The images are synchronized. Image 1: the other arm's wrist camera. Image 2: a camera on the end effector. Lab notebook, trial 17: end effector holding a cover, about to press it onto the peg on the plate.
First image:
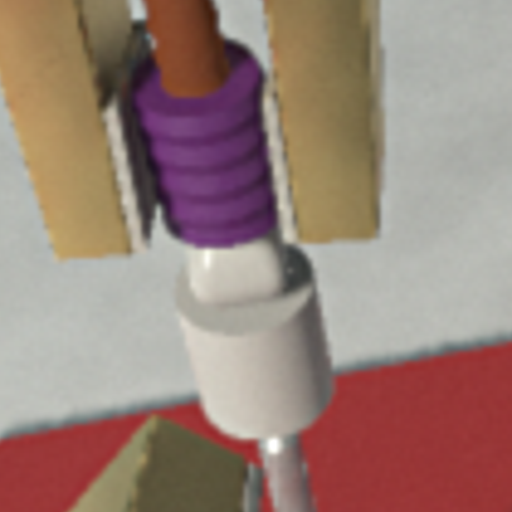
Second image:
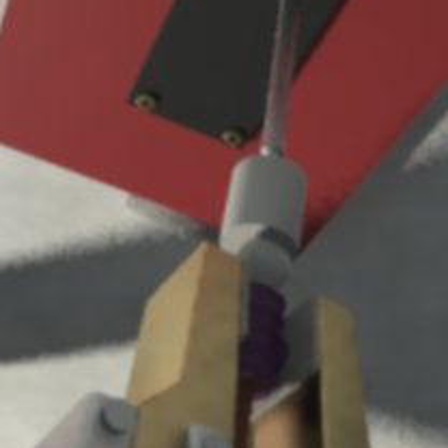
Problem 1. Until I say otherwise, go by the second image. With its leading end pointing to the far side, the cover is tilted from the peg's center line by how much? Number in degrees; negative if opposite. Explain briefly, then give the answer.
Leading end at [270, 178]
30 mm back along its center line: [250, 299]
If it were straight, that would be at [256, 291]
The difference has a component of 9.4 px to the far side
At about 3.18 px/mm, that's 9.4 / 3.18 = 3.0 mm
Its rear end leans asin(3.0 / 30) = 6° that way, so its leading end points to the near side
Answer: -6
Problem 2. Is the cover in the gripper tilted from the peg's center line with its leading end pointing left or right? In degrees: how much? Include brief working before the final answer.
Leading end at [270, 178]
30 mm back along its center line: [250, 299]
If it were straight, that would be at [256, 291]
The difference has a component of 5.3 px left
At about 5.32 px/mm, that's 5.3 / 5.32 = 1.0 mm
Its rear end leans asin(1.0 / 30) = 2° that way, so its leading end points right
Answer: right, 2°
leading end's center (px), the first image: [269, 390]
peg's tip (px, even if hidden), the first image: [277, 429]
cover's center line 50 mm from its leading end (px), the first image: [191, 57]
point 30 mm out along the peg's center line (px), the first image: [231, 233]
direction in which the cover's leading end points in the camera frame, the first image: [0.08, 0.68, 0.73]
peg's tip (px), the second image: [272, 157]
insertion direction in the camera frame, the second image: [0.08, -0.71, 0.70]
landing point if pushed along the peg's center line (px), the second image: [272, 157]
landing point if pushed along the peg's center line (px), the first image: [277, 429]
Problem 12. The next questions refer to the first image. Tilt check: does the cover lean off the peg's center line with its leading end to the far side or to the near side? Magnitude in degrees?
far side, 6°
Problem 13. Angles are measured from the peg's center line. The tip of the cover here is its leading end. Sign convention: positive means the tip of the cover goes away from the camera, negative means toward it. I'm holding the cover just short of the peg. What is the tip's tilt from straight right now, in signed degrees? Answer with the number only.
6
